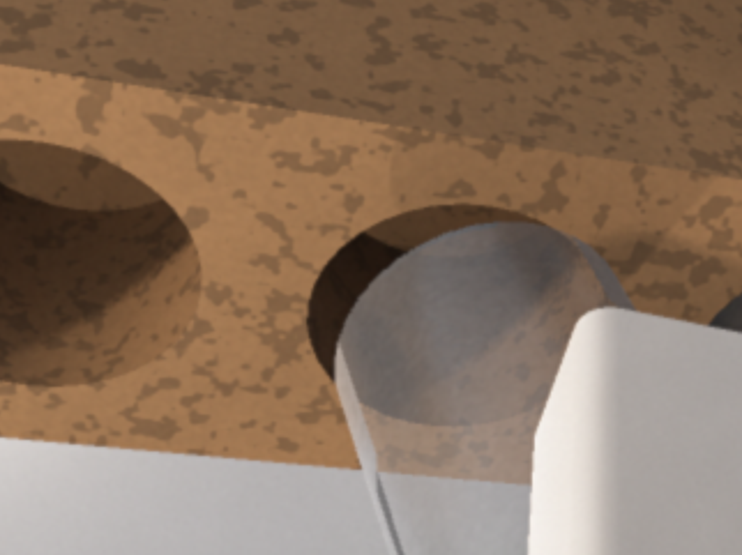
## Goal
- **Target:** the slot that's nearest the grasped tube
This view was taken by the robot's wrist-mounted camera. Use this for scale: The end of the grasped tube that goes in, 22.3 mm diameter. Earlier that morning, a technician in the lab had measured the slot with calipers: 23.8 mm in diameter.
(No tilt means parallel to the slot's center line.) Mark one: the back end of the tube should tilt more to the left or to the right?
left

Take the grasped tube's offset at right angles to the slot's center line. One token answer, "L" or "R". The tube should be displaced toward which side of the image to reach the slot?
L

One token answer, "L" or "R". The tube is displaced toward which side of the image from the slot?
R

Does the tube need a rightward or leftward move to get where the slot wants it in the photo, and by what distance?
Leftward, 2 mm

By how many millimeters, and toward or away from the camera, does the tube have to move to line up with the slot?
4 mm away from the camera.

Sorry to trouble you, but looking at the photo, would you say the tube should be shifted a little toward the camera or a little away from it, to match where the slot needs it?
away

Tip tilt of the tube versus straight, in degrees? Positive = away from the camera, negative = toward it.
+5°

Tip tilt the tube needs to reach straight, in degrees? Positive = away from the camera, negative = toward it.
-5°
